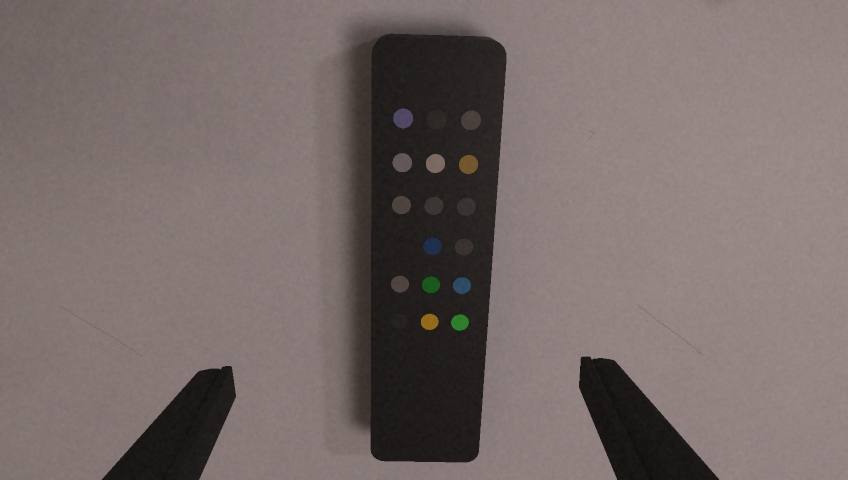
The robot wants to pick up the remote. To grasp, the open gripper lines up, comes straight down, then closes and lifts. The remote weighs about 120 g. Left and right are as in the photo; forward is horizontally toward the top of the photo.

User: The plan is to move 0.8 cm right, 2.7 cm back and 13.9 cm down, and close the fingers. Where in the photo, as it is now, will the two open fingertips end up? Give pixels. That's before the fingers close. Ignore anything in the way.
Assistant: (351, 246) and (512, 241)

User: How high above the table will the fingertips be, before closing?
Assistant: 1.1 cm

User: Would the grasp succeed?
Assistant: Yes
